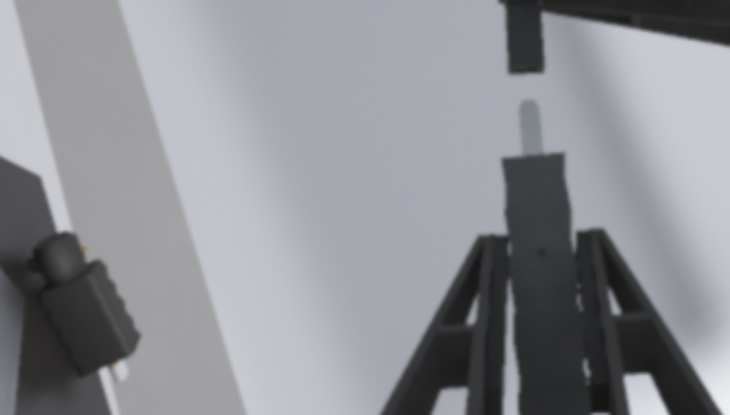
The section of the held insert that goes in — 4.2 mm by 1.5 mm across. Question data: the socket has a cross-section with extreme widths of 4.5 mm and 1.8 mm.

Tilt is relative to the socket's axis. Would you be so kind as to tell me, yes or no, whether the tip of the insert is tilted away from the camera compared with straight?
Yes
